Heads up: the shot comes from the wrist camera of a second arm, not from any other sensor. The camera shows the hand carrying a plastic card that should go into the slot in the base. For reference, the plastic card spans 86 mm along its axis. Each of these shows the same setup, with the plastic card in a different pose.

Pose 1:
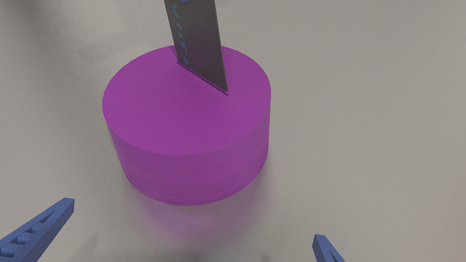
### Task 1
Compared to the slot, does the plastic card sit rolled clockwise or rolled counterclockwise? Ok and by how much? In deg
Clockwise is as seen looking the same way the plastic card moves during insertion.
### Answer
Clockwise, 3°

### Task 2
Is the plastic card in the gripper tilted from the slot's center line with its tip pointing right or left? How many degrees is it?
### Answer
Right, 4°

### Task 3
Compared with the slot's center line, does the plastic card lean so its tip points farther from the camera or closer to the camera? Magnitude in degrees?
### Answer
Closer, 3°

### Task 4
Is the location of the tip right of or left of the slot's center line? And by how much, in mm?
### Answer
Right, 1 mm
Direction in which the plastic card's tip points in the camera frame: [0.11, 0.72, 0.68]

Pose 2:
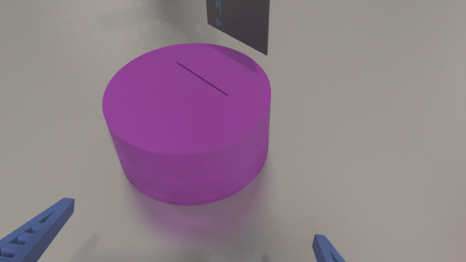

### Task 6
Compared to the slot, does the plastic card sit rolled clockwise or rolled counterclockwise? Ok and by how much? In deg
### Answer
0°

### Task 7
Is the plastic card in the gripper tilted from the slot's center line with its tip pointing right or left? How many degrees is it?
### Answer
0°

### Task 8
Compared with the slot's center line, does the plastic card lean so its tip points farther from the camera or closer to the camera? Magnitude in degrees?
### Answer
0°

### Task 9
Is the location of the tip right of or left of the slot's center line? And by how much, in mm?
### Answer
Right, 26 mm
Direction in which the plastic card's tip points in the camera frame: [0.03, 0.70, 0.72]

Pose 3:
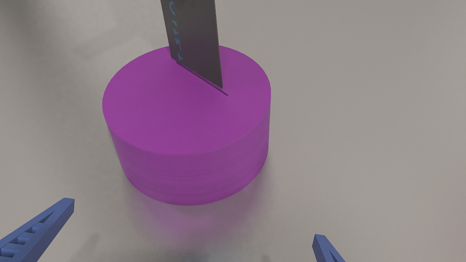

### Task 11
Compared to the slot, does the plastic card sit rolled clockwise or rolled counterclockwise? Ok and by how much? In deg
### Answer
0°

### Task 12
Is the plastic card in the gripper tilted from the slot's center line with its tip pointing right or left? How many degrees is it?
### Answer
Right, 1°

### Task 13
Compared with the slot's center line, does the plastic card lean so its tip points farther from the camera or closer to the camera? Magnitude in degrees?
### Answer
Closer, 1°

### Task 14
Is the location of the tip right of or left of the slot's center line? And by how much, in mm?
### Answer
Left, 3 mm
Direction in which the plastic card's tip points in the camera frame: [0.06, 0.71, 0.70]

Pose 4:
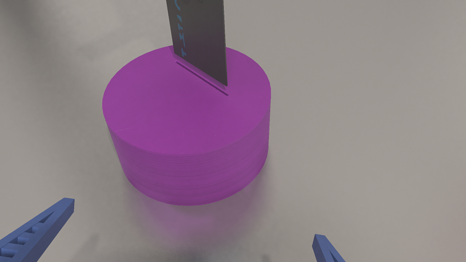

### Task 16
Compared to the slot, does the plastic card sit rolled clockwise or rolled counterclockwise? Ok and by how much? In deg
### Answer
0°

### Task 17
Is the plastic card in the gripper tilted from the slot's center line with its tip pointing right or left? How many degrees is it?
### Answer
0°

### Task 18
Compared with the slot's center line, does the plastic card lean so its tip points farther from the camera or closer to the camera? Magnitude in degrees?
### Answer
0°

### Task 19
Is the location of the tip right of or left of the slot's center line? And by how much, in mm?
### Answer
0 mm
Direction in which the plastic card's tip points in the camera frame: [0.03, 0.70, 0.72]

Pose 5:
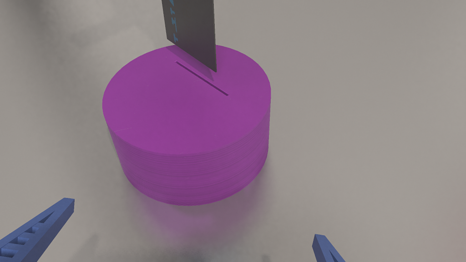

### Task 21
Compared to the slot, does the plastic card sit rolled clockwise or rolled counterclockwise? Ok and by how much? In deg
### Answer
Clockwise, 3°

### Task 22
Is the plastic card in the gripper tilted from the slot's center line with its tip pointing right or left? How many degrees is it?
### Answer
Left, 1°

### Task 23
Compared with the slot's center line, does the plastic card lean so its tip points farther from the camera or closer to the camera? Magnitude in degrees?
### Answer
Closer, 1°

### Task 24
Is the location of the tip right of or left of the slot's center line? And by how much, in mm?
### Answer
Left, 5 mm
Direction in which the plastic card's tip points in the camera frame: [0.01, 0.71, 0.71]

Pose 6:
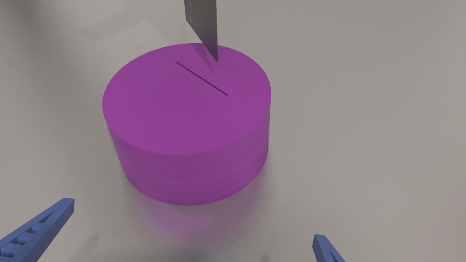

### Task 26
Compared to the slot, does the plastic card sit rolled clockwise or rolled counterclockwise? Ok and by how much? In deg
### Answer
Clockwise, 19°

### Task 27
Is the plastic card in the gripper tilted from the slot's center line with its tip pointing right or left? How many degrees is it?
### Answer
Left, 1°

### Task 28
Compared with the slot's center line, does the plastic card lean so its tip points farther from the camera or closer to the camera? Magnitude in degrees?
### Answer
Farther, 2°

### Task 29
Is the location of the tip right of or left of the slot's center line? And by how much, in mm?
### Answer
Right, 3 mm
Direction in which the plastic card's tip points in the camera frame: [0.00, 0.67, 0.75]

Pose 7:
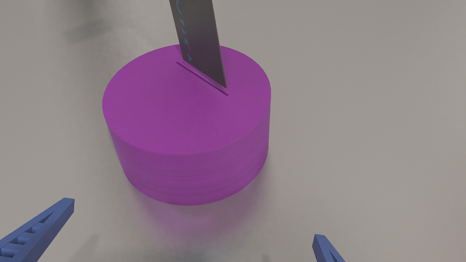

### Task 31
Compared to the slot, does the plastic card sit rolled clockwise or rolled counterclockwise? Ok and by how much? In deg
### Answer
Clockwise, 8°

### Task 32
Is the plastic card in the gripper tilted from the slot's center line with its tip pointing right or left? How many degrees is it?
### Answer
Right, 5°

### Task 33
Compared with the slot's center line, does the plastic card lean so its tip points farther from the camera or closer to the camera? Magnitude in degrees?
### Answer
Closer, 6°

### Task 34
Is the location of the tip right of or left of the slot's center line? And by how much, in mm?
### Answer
Right, 2 mm
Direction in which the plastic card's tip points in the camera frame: [0.13, 0.76, 0.64]

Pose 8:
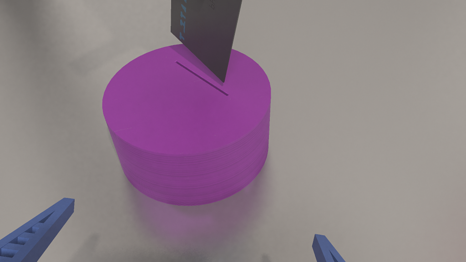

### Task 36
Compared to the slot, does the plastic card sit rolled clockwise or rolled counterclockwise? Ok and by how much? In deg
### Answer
0°

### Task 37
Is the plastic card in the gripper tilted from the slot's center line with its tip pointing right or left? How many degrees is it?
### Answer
Left, 8°

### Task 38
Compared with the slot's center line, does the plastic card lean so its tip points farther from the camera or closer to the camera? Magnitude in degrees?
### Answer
Farther, 17°

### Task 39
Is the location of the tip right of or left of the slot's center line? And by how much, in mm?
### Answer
Left, 1 mm
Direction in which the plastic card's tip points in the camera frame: [-0.14, 0.46, 0.88]
